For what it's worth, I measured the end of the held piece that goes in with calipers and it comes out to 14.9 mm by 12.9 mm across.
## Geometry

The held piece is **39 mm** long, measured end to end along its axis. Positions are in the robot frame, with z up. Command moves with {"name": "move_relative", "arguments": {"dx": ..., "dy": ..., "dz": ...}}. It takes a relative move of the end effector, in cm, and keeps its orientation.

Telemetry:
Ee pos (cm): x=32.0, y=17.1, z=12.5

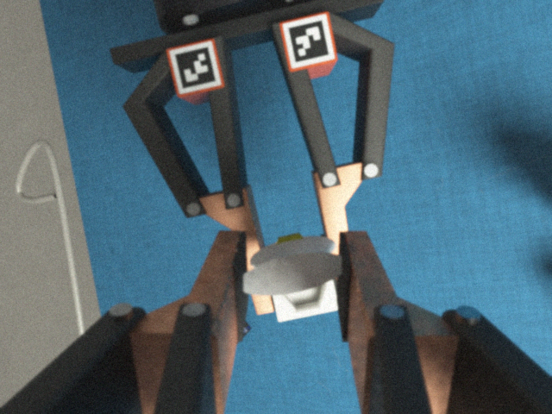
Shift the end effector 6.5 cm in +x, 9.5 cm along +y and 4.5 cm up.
{"name": "move_relative", "arguments": {"dx": 6.5, "dy": 9.5, "dz": 4.5}}
